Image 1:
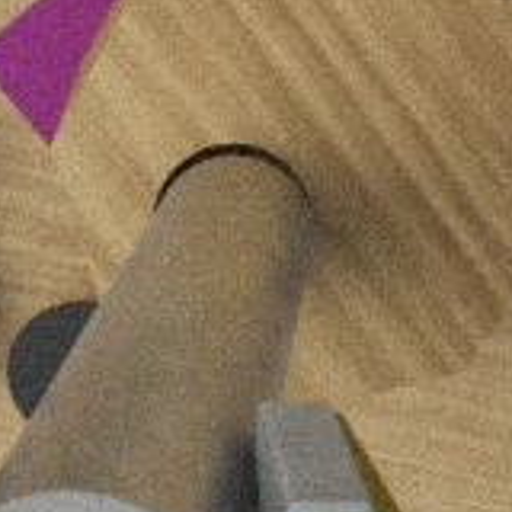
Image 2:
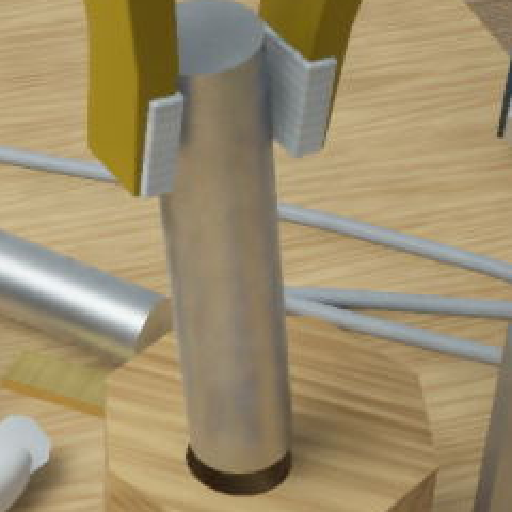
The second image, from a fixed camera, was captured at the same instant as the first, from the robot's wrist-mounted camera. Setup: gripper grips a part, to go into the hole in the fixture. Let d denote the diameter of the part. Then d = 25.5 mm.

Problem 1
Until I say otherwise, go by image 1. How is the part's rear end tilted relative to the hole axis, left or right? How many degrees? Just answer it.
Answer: 8° left
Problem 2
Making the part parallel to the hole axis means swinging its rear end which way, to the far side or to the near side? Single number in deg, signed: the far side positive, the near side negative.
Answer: 1
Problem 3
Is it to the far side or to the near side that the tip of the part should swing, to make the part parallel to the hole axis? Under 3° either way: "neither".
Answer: neither
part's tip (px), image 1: [234, 233]
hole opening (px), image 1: [231, 220]
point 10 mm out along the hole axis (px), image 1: [233, 238]
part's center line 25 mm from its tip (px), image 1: [216, 280]
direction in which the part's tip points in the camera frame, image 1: [0.17, -0.35, 0.92]
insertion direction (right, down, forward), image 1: [0.03, -0.36, 0.93]
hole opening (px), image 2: [239, 457]
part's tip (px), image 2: [241, 433]
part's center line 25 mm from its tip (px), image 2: [234, 362]
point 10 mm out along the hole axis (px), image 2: [241, 428]
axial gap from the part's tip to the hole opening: 8 mm
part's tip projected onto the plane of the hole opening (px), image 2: [239, 457]
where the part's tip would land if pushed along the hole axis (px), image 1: [232, 219]
